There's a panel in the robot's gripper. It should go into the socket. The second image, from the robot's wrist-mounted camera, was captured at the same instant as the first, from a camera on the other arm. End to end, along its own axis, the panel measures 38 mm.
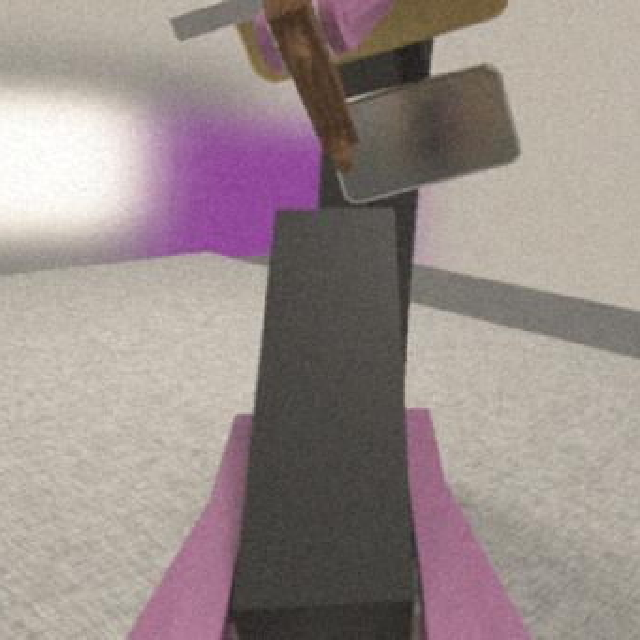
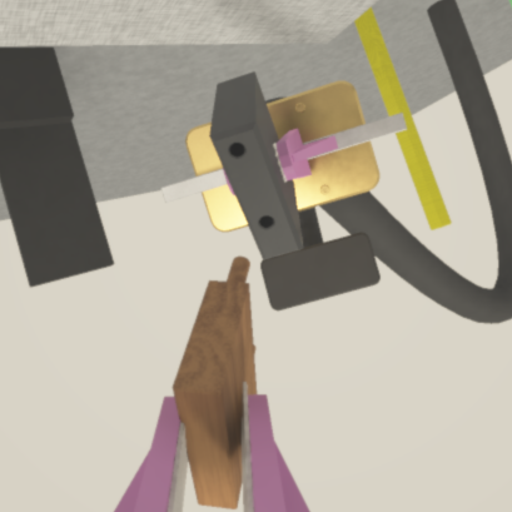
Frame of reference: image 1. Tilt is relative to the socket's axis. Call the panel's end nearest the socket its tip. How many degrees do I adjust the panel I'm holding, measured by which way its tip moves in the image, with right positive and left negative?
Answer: -11°
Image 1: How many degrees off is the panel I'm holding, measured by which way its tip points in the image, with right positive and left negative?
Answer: 11°
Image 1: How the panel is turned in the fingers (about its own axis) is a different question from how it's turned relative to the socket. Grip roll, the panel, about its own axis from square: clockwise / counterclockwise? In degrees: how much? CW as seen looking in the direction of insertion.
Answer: Counterclockwise, 5 deg
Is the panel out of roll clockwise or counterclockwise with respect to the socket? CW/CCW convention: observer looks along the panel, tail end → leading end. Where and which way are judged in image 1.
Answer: Clockwise
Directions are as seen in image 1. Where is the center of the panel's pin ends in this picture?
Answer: (324, 120)
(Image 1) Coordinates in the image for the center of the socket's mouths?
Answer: (330, 341)
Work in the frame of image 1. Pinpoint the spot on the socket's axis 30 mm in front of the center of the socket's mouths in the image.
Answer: (334, 202)
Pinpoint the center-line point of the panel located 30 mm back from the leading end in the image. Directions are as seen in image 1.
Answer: (304, 40)
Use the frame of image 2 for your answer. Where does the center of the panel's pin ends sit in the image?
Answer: (245, 306)
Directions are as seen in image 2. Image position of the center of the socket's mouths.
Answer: (252, 188)
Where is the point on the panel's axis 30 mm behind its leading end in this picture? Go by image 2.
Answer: (217, 418)
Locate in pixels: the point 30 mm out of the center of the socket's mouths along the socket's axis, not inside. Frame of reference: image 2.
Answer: (252, 243)
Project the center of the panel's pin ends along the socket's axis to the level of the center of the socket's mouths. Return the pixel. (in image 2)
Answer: (246, 192)
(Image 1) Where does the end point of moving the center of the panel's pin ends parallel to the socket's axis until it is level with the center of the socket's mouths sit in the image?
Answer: (314, 337)
